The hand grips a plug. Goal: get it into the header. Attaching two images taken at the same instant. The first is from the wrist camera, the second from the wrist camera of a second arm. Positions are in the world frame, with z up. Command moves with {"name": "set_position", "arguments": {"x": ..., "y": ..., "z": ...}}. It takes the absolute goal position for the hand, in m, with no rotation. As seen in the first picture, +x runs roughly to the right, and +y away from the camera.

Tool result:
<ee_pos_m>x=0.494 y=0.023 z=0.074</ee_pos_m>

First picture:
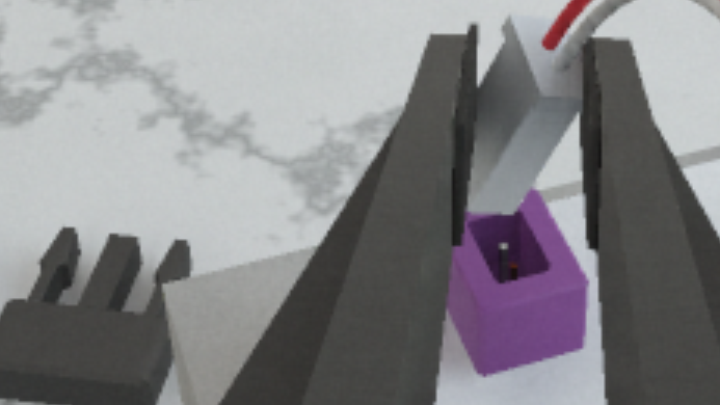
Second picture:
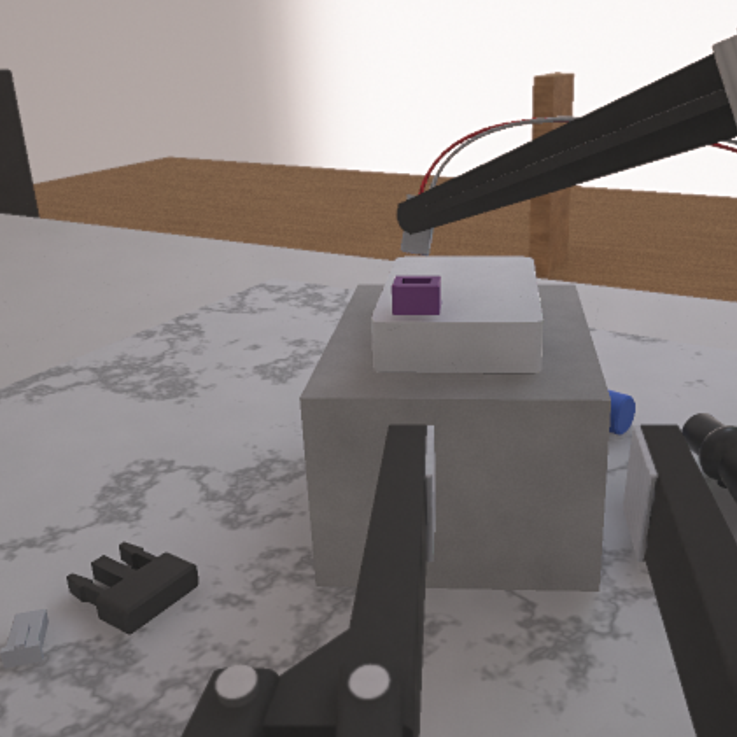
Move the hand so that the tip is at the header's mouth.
{"name": "set_position", "arguments": {"x": 0.497, "y": 0.024, "z": 0.064}}
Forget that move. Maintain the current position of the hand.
{"name": "set_position", "arguments": {"x": 0.494, "y": 0.023, "z": 0.074}}
